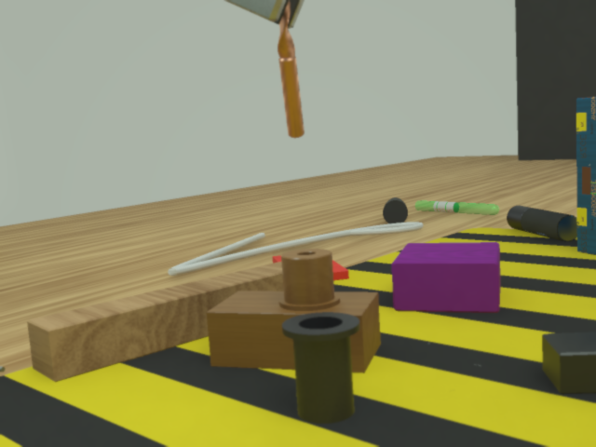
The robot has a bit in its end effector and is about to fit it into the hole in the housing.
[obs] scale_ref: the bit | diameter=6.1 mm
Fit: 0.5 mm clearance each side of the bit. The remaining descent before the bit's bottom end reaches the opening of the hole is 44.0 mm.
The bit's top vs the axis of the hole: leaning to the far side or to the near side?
Near side
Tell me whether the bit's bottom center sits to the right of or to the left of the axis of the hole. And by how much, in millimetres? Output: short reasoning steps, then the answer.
Bottom at (296, 135), hole at (306, 253)
Gap along the axis ≈ 44.0 mm
Pushed straight in, it lands at (304, 253)
Its miss has a component of 2.5 px left
Scale that way ≈ 2.67 px/mm
Offset = 2.5 / 2.67 = 0.9 mm
Final answer: Left, 0.9 mm
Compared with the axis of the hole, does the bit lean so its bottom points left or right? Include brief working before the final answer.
Bottom at (296, 135)
30 mm back along its center line: (286, 54)
If it were straight, that would be at (291, 51)
The difference has a component of 4.2 px left
At about 2.86 px/mm, that's 4.2 / 2.86 = 1.5 mm
Its top leans asin(1.5 / 30) = 3° that way, so its bottom points right
Final answer: Right
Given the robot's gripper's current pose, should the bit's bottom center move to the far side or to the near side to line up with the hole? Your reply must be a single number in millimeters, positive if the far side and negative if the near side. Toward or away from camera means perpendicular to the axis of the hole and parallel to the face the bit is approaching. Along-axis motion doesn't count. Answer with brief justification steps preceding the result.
Bottom at (296, 135), hole at (306, 253)
Gap along the axis ≈ 44.0 mm
Pushed straight in, it lands at (304, 253)
Its miss has a component of 0.2 px to the near side
Scale that way ≈ 0.49 px/mm
Offset = 0.2 / 0.49 = 0.4 mm
Final answer: +0.4
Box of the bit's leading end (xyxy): [289, 132, 303, 138]
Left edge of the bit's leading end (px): (289, 136)
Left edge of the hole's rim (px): (297, 253)
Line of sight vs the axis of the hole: 79°
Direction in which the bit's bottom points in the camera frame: [0.11, 0.85, 0.52]
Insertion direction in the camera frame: [0.06, 0.99, 0.14]
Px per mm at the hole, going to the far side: 0.5
